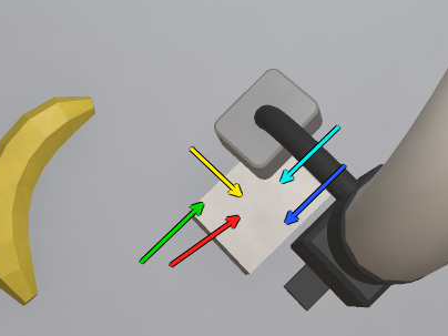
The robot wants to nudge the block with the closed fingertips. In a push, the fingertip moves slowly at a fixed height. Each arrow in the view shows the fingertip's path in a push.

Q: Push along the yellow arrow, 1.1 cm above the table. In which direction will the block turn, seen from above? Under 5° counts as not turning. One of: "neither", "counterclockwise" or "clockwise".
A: neither
